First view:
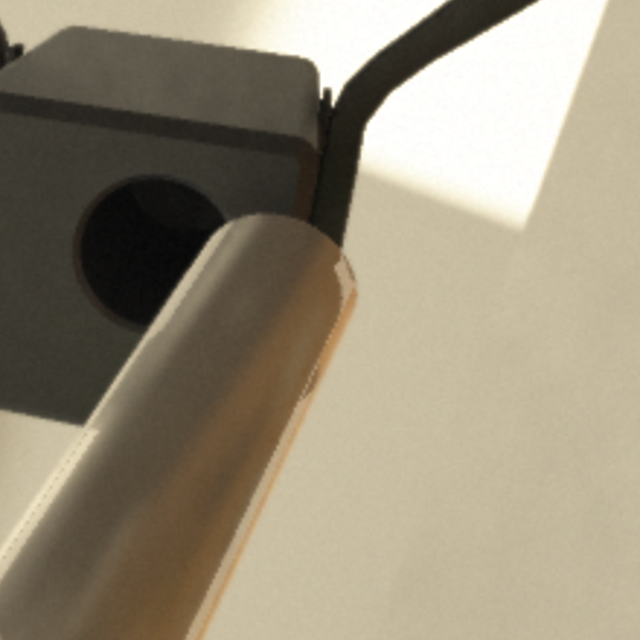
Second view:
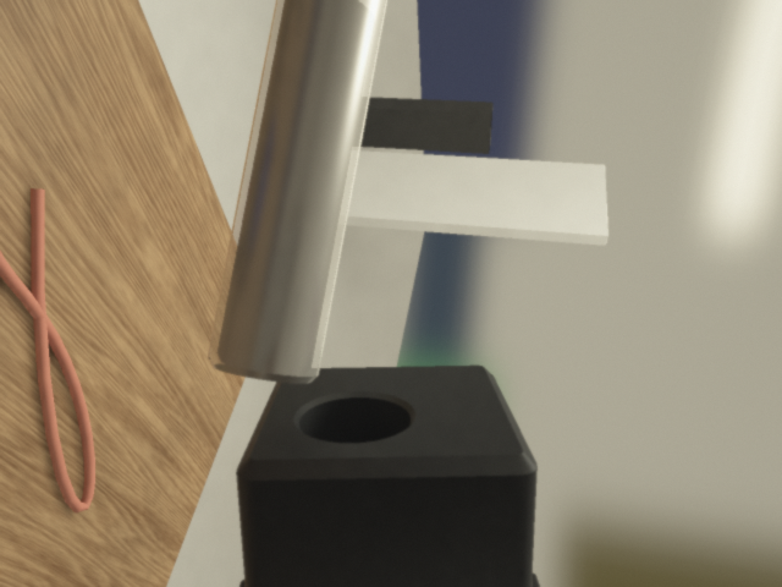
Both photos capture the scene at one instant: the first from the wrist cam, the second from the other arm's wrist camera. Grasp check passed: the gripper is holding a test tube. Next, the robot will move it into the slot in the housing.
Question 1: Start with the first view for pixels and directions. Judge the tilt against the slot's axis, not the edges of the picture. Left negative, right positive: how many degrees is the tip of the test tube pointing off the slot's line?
10°
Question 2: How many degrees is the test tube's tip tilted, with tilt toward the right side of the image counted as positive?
10°
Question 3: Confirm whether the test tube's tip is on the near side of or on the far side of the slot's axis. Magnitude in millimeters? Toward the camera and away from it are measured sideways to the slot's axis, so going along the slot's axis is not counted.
Near side, 2.6 mm
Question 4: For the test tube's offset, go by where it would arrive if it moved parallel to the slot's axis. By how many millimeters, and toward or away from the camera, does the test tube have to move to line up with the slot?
2.6 mm away from the camera.
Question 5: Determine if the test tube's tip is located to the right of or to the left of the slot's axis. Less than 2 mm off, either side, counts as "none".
Right
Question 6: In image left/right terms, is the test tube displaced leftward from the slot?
No
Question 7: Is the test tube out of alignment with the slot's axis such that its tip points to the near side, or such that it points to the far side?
Near side
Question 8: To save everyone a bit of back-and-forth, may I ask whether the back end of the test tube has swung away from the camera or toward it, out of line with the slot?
Away
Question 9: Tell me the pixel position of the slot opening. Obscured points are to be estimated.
(155, 255)
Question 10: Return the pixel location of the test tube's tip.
(279, 279)
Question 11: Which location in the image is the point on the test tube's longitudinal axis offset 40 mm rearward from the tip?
(120, 561)
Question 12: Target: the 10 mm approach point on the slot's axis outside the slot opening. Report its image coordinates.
(143, 285)
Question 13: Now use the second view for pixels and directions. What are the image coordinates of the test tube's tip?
(262, 373)
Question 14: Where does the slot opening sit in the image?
(355, 414)
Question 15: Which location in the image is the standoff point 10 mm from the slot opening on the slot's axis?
(353, 343)
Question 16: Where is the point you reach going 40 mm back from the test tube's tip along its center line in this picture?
(319, 70)
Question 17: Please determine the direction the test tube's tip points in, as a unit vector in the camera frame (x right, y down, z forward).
[-0.18, 0.98, -0.04]
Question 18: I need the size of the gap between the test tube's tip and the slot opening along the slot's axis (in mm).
6.8 mm
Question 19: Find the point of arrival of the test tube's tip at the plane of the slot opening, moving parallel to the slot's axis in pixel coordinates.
(265, 422)
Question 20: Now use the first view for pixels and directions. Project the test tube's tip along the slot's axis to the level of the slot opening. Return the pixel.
(281, 259)
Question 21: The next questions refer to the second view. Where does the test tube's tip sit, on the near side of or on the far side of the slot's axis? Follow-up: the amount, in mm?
Near side, 0.2 mm
